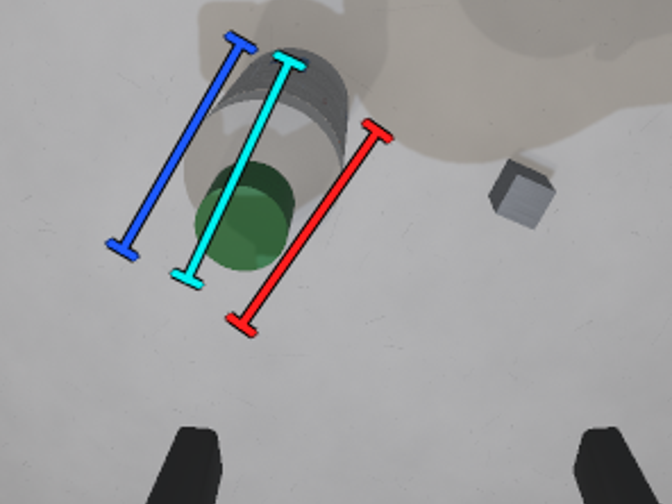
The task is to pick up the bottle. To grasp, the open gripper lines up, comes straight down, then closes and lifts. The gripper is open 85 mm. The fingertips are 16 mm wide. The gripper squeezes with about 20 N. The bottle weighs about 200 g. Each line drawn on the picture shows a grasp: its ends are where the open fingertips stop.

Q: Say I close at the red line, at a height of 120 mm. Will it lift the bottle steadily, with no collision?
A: No
